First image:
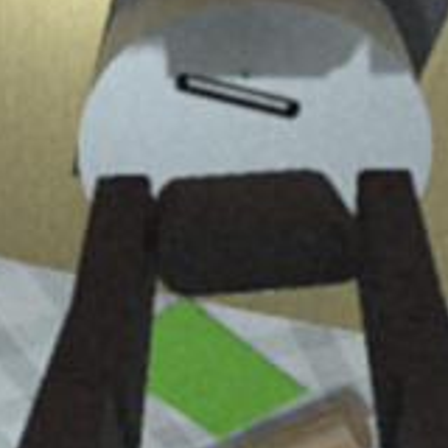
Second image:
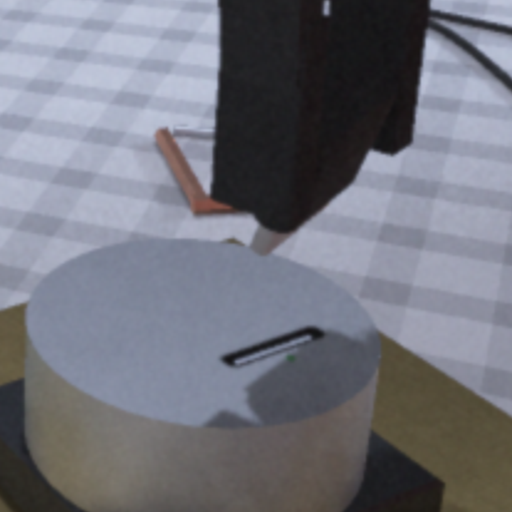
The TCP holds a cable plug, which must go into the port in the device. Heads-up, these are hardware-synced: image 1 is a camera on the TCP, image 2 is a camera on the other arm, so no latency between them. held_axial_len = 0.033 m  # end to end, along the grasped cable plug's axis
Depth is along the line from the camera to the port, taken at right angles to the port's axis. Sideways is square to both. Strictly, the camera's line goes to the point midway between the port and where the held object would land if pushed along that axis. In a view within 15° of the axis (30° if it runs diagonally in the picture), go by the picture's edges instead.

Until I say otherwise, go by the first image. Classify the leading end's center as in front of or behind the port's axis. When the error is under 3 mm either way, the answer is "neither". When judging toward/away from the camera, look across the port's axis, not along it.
neither
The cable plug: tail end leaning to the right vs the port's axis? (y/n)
Yes
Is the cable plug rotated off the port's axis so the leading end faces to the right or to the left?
Left
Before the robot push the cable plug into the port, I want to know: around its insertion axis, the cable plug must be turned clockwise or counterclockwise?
Clockwise
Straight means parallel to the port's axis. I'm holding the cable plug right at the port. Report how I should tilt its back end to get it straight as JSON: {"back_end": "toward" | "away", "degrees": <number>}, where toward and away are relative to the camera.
{"back_end": "away", "degrees": 19}
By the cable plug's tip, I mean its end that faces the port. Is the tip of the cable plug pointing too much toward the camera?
No
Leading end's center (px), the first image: [239, 182]
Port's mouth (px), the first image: [238, 95]
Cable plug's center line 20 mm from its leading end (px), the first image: [253, 225]
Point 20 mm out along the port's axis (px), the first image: [238, 153]
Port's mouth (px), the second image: [273, 346]
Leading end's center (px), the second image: [289, 225]
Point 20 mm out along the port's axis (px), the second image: [282, 265]
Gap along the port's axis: 30.0 mm
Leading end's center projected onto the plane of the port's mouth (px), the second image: [277, 348]
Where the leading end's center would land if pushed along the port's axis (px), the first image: [239, 92]
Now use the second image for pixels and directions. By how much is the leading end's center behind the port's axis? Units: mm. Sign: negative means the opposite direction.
-0.6
